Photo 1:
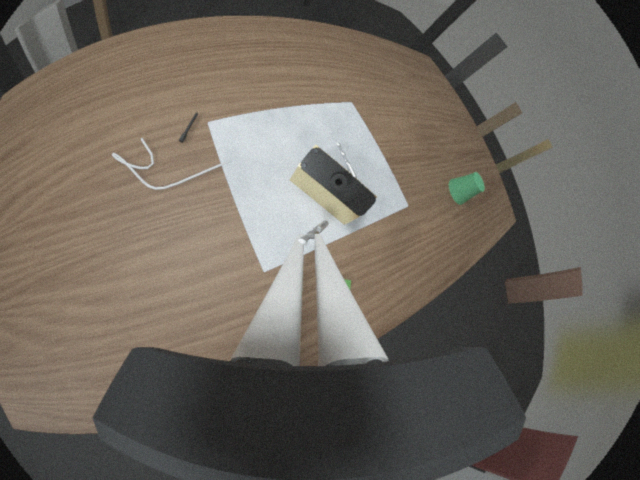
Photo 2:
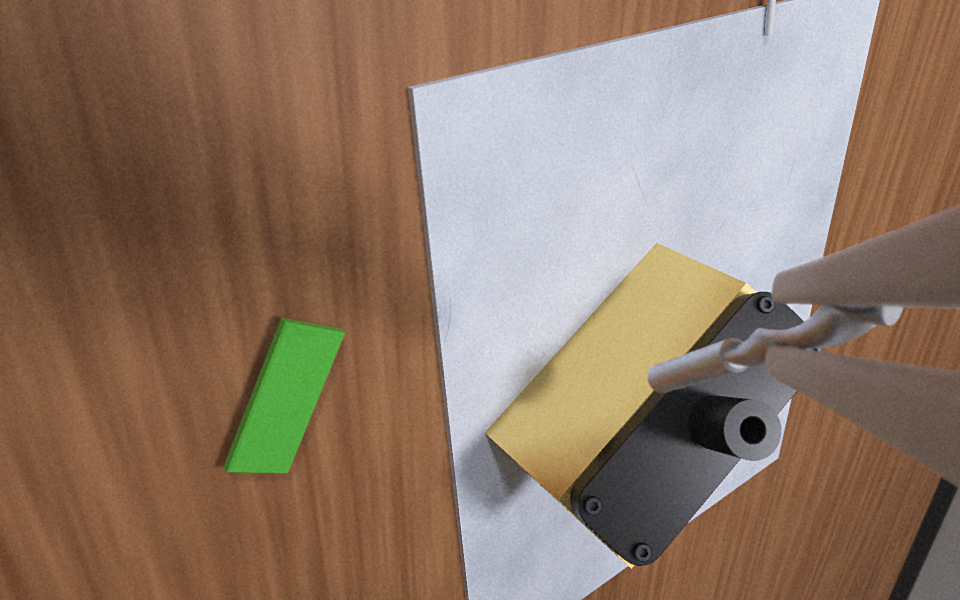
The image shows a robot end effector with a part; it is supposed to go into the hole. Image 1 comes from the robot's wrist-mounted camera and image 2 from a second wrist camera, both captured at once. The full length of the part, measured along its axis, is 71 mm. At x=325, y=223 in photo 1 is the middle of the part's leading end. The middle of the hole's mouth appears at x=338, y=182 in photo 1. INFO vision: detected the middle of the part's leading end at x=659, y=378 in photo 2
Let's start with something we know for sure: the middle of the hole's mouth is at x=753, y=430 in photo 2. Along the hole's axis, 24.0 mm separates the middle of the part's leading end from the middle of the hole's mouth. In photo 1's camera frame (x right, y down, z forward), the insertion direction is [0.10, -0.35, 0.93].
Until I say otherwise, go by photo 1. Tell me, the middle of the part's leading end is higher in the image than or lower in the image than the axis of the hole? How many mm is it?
37.3 mm lower

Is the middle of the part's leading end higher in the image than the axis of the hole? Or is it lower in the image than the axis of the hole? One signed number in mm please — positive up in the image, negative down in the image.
-37.3

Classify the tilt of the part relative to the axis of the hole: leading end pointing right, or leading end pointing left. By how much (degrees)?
11° right

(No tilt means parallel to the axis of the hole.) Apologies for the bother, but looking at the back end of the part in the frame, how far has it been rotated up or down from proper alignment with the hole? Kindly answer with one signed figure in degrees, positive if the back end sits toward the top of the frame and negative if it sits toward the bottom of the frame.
+7°

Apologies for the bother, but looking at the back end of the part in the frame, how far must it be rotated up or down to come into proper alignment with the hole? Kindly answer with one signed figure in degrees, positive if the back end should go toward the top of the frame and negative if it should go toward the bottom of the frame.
-7°
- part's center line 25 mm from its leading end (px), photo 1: x=319, y=228
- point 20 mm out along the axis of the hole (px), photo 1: x=339, y=184
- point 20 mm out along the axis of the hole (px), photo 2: x=793, y=438
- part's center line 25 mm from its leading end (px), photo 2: x=717, y=360
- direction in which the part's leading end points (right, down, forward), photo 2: [-0.25, 0.25, 0.94]
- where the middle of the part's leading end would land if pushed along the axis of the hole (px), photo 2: x=626, y=376
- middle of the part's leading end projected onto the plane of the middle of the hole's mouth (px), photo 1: x=326, y=216

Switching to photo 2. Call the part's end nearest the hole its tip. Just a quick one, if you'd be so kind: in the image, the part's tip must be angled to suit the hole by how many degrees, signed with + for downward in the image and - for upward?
-11°

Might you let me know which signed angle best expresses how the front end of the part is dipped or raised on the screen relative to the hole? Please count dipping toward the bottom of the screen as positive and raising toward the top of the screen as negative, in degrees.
+11°
